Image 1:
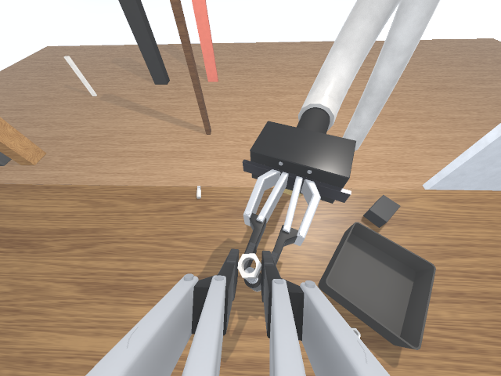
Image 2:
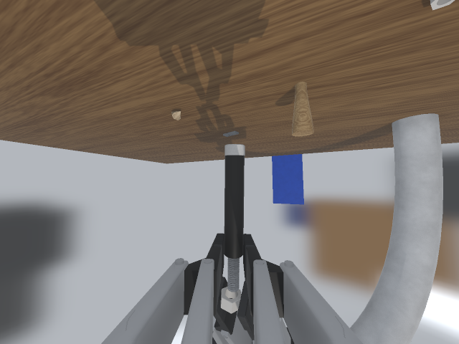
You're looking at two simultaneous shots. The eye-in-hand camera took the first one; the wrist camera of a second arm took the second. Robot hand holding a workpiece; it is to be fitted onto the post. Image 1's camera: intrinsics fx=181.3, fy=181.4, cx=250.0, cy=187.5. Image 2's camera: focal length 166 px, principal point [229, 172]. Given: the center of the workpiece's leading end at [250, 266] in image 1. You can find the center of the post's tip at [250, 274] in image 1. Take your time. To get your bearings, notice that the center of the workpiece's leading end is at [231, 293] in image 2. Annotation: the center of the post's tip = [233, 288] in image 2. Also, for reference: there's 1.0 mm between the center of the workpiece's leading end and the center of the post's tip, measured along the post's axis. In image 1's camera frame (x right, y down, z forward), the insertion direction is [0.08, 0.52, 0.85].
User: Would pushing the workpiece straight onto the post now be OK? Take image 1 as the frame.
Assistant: Not yet. Swing the workpiece's back end 5° to the right, pivoting on its leading end. Move the workpiece 1 mm to the left and 5 mm toward the bottom of the picture. Then guide it straight on.
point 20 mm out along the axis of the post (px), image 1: [247, 270]
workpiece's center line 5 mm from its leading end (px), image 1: [249, 265]
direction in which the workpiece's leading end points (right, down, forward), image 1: [0.17, 0.51, 0.84]
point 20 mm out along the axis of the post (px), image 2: [233, 311]
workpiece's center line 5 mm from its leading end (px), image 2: [230, 299]
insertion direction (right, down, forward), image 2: [0.01, -1.00, -0.02]
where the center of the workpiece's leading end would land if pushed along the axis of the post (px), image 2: [231, 292]
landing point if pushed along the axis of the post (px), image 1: [250, 267]
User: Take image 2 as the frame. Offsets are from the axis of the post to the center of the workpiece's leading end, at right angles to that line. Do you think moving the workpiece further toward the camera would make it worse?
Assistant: Yes
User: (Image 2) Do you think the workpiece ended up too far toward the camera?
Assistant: Yes
